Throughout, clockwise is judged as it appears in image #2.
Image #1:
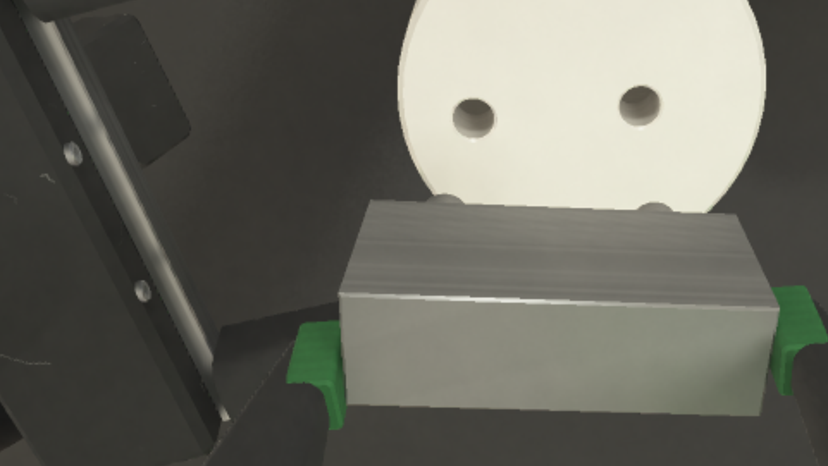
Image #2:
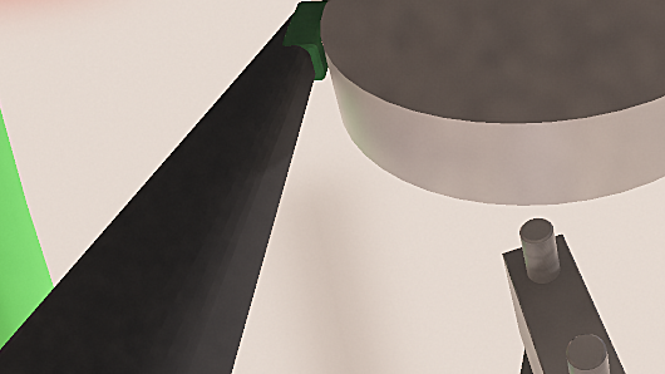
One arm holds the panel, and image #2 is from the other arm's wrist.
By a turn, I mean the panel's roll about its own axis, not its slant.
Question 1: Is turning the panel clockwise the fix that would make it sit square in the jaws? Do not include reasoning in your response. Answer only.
Yes
